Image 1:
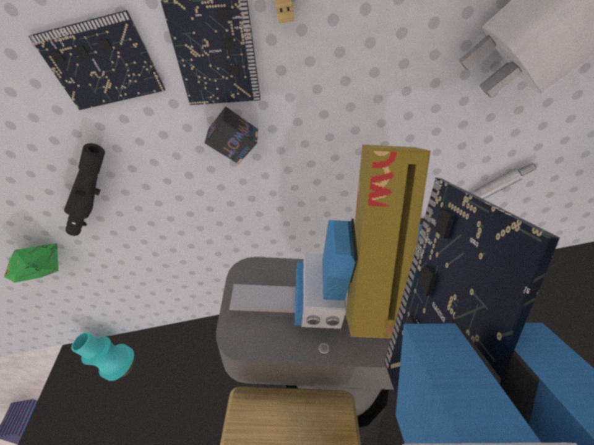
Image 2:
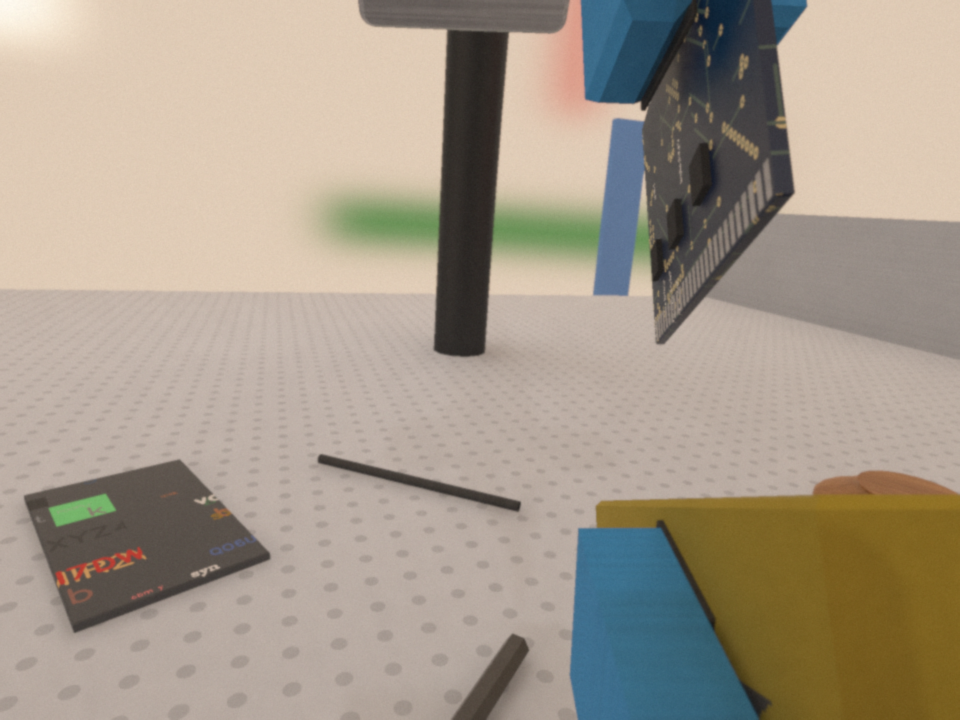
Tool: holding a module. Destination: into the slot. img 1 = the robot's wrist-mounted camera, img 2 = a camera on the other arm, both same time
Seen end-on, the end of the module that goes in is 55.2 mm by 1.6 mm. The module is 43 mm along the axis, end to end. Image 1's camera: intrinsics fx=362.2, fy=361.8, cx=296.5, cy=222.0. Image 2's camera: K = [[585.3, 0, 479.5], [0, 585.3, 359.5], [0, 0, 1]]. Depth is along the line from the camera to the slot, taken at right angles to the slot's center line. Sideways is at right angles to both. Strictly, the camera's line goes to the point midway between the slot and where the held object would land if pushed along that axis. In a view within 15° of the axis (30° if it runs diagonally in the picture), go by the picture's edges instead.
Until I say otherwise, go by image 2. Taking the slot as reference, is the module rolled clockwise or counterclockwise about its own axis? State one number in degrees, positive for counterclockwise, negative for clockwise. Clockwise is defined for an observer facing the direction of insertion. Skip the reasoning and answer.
-6
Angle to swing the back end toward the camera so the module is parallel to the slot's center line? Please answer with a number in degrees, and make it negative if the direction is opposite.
-2
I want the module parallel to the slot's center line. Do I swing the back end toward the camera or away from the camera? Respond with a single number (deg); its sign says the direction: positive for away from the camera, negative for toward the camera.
2
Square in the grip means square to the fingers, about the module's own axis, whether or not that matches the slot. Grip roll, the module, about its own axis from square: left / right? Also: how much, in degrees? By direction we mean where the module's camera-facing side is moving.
Left, 10°
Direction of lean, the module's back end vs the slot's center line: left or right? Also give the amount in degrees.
Right, 1°
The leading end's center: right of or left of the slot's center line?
Left
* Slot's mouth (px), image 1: (401, 247)
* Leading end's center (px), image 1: (410, 277)
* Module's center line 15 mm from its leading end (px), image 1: (429, 306)
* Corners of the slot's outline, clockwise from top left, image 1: (408, 164), (416, 164), (394, 320), (387, 320)
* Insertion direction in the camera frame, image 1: [0.00, -0.27, 0.96]
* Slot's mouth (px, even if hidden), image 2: (761, 499)
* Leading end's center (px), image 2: (701, 296)
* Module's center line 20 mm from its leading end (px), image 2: (689, 158)
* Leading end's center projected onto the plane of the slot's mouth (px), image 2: (720, 499)
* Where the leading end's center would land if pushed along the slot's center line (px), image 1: (387, 245)
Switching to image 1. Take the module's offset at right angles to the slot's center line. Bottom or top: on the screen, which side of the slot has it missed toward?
top
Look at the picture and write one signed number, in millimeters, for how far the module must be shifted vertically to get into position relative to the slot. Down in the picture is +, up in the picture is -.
+0.6 mm
